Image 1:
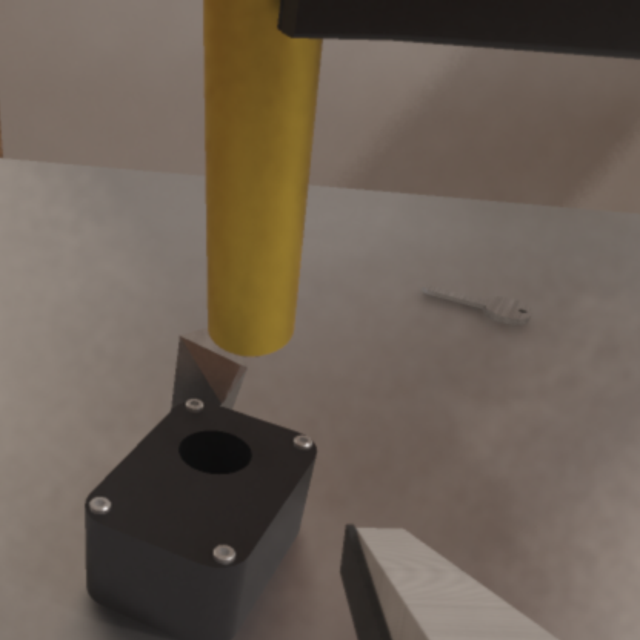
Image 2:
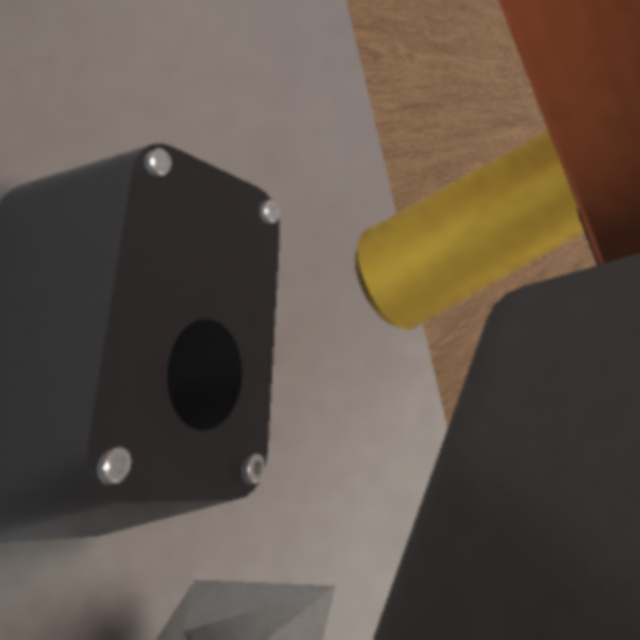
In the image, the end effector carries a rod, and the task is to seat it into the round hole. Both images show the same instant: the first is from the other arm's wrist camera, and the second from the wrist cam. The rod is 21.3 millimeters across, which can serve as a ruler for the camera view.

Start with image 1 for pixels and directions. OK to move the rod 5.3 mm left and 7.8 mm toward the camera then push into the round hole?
No. That move goes the wrong way. Tilt the rod's tail end 5° right and 13° away from the camera, pivoting on its leading end. Move the rod 5.3 mm left and 7.8 mm away from the camera. Then guide it straight in.
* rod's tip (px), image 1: (250, 333)
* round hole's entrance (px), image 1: (215, 451)
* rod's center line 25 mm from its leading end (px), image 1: (254, 244)
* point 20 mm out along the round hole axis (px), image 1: (222, 392)
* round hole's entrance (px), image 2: (206, 373)
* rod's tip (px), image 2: (380, 283)
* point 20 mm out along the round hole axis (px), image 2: (296, 348)
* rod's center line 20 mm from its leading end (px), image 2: (471, 233)
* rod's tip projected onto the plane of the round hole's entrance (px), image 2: (182, 339)
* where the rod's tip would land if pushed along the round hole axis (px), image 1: (231, 470)
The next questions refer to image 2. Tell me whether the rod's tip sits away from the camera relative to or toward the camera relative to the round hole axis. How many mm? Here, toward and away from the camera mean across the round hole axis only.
5.6 mm toward
